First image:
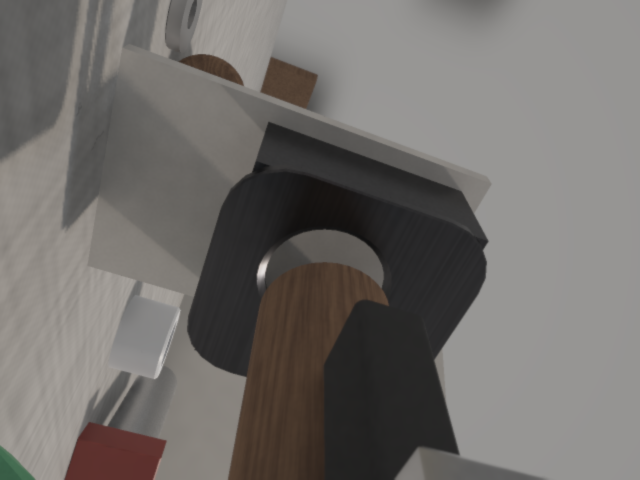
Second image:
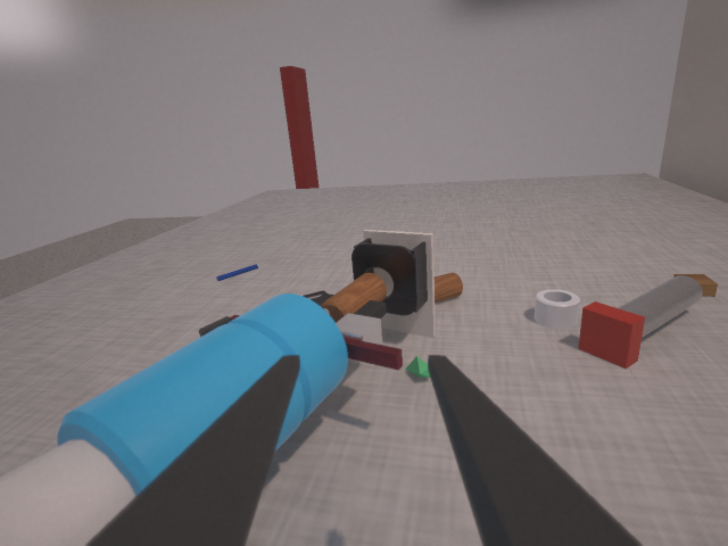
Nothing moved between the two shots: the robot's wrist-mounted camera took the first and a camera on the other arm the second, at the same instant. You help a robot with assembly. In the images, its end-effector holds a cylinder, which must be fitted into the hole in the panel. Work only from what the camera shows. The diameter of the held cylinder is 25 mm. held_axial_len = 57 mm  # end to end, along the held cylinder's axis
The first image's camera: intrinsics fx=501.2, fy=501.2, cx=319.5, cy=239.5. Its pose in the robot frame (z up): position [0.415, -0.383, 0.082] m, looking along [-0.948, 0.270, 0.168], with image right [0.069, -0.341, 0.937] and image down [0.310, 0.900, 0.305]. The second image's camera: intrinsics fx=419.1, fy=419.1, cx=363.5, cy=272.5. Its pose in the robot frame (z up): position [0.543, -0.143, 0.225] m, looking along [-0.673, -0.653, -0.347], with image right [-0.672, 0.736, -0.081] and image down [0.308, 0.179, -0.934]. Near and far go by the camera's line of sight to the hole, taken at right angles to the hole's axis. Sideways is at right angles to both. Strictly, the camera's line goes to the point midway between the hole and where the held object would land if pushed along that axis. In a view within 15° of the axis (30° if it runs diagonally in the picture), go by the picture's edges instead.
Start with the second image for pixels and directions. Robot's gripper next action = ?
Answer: It's lined up and straight, so slide it straight in.
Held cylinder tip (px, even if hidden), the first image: x=324, y=310
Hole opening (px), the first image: x=324, y=284
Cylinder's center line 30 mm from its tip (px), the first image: x=323, y=441
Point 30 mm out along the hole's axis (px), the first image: x=323, y=396
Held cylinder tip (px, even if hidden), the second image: x=373, y=287
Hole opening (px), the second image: x=378, y=283
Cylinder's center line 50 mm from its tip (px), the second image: x=338, y=315
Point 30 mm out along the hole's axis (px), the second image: x=359, y=298
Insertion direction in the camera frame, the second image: [0.48, -0.34, 0.81]
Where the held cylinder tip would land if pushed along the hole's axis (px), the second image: x=378, y=283
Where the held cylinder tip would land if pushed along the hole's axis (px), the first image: x=324, y=284
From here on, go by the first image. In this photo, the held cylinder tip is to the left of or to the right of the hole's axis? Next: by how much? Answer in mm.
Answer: 0 mm
